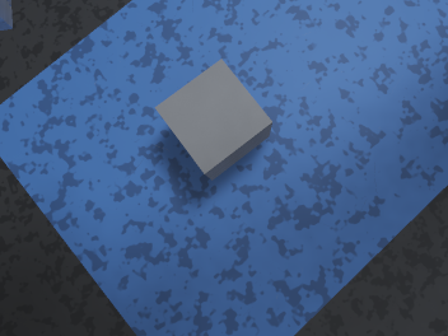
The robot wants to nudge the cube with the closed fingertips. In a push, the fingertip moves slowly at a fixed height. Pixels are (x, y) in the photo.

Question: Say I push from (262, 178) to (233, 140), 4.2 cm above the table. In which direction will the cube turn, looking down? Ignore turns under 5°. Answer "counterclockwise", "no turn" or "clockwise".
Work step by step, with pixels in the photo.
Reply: In the photo, it goes mostly up.
The center of mass is at (216, 123). Projected to the push's height, it's at (214, 118).
The push's line passes through the center of mass.
Pushing up, through the center of mass, slides it with almost no turn.
Answer: no turn
